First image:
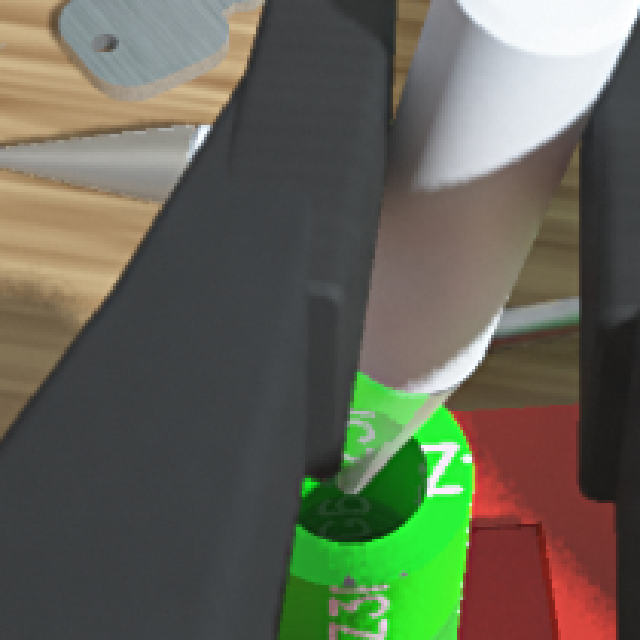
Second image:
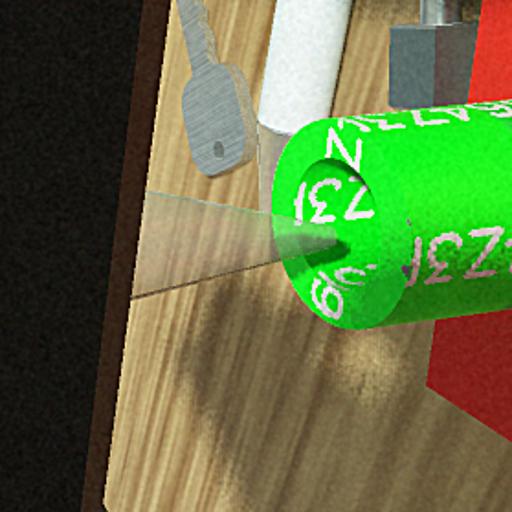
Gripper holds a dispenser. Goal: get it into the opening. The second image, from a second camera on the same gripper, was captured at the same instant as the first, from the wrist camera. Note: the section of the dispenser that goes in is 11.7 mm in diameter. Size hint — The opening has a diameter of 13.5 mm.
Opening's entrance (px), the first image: x=352, y=474
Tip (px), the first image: x=350, y=481
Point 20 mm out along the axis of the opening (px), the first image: x=357, y=337
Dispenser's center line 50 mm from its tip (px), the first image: x=473, y=159
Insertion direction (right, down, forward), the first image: [-0.07, 0.75, 0.66]
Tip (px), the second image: x=328, y=236
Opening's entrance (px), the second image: x=335, y=224
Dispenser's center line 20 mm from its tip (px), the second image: x=159, y=242
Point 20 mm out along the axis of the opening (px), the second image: x=151, y=246
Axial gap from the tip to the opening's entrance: 0.2 cm
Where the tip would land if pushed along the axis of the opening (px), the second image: x=347, y=234
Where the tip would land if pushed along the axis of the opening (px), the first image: x=349, y=494
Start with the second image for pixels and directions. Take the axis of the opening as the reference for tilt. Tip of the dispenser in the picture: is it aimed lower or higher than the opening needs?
lower
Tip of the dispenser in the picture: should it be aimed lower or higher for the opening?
higher
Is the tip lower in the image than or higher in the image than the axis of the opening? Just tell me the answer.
Lower
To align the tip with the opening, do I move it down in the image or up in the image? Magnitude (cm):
Up, 0.1 cm
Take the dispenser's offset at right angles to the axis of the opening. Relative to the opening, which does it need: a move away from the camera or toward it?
away
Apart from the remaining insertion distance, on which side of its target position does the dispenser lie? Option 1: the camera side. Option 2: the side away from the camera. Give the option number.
1
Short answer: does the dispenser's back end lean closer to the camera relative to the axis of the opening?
Yes
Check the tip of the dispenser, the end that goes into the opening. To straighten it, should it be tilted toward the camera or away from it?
Toward the camera
